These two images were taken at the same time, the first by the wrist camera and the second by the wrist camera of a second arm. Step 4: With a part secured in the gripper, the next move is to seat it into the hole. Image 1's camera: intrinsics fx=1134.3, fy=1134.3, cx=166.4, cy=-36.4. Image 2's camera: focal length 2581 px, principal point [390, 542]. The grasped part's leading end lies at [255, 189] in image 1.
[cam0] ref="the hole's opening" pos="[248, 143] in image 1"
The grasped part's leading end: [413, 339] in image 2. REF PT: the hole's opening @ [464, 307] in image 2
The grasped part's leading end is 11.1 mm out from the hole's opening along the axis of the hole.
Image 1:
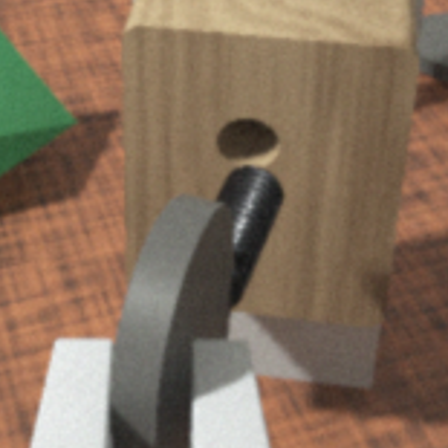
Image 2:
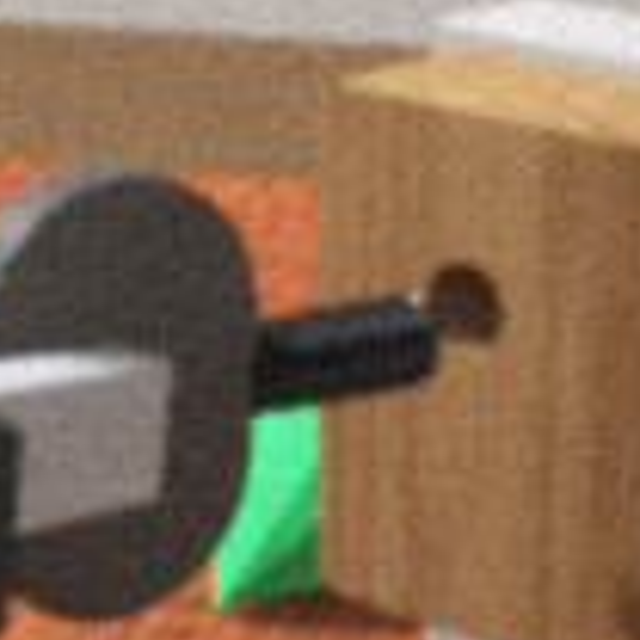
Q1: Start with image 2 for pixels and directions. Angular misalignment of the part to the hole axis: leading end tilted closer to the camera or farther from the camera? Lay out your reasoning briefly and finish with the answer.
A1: Leading end at [413, 339]
20 mm back along its center line: [257, 368]
If it were straight, that would be at [284, 389]
The difference has a component of 20.6 px farther from the camera
At about 6.98 px/mm, that's 20.6 / 6.98 = 3.0 mm
Its rear end leans asin(3.0 / 20) = 9° that way, so its leading end points closer to the camera
Answer: closer
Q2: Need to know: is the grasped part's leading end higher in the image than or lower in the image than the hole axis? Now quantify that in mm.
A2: 1.1 mm lower
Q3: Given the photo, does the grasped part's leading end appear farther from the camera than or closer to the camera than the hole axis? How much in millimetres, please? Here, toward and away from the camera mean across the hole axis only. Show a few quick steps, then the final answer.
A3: Image 2: leading end at [413, 339], hole at [464, 307]
Image 1: leading end at [255, 189], hole at [248, 143]
Let g be the gap along the axis, d the offset away from image 2's camera, and s the offset downward in image 2
s ≈ 1.1 mm
In image 2 it looks 6.1 mm out along the axis: 0.67 g + 0.75 d = 6.1
In image 1 it looks 2.0 mm across the axis (right is positive): -0.84 d + 0.54 s = 2.0
Solving: g = 11.0 mm, d = -1.7 mm
Answer: 1.7 mm closer
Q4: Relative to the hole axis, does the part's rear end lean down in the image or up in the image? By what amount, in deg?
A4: 8° up
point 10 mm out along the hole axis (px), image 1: [242, 183]
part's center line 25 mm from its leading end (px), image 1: [205, 295]
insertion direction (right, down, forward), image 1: [0.15, -0.49, 0.86]
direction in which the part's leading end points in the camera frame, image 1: [0.34, -0.42, 0.84]
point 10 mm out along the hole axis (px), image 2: [405, 330]
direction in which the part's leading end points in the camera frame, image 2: [0.78, -0.19, 0.59]
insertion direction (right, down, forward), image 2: [0.64, -0.30, 0.70]
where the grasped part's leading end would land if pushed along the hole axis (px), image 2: [479, 313]
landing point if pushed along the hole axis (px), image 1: [260, 145]
